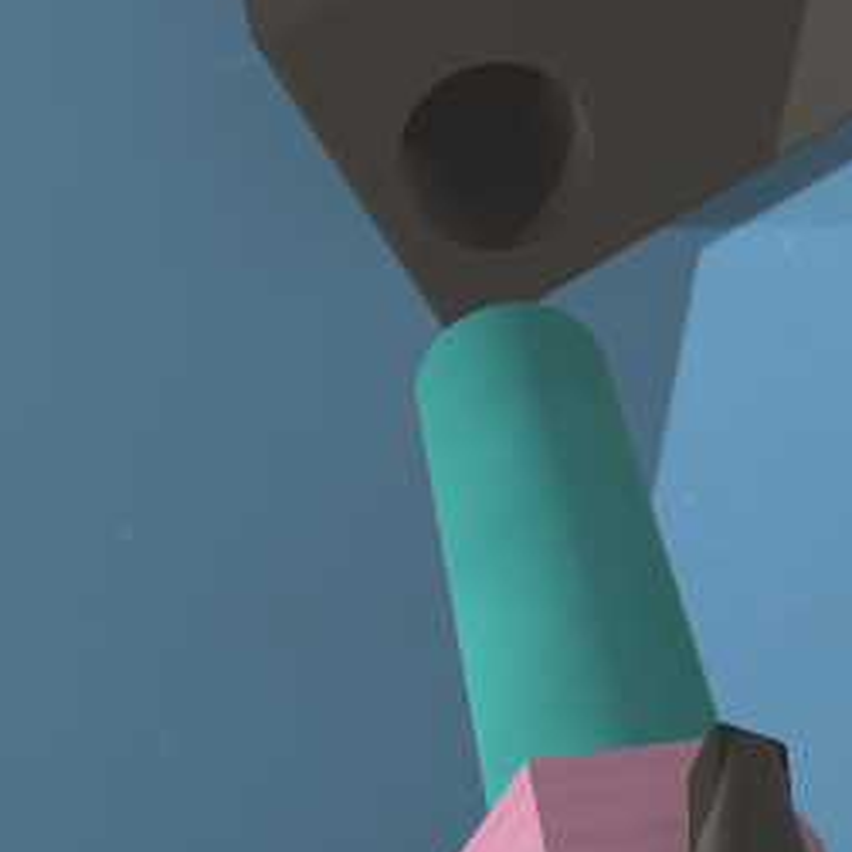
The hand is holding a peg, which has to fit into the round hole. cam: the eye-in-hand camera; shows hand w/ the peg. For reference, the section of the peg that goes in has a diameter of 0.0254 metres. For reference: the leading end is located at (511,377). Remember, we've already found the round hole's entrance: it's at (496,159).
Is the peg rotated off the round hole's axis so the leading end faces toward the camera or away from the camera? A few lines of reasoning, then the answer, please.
Leading end at (511,377)
50 mm back along its center line: (571,626)
If it were straight, that would be at (590,588)
The difference has a component of 29.4 px away from the camera
At about 7.18 px/mm, that's 29.4 / 7.18 = 4.1 mm
Its rear end leans asin(4.1 / 50) = 5° that way, so its leading end points toward the camera
Final answer: Toward
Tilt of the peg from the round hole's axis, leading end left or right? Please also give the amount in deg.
Right, 4°
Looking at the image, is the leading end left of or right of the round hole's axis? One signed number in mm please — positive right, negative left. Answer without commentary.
-9.7
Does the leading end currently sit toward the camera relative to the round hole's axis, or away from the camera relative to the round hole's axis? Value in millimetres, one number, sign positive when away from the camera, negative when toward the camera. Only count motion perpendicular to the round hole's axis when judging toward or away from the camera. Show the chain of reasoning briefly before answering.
Leading end at (511,377), round hole at (496,159)
Gap along the axis ≈ 35.7 mm
Pushed straight in, it lands at (468,264)
Its miss has a component of 85.7 px away from the camera
Scale that way ≈ 6.42 px/mm
Offset = 85.7 / 6.42 = 13.3 mm
Final answer: +13.3
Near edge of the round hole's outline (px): (461,70)
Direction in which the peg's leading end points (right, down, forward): [-0.19, -0.65, 0.74]
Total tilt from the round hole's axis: 6°
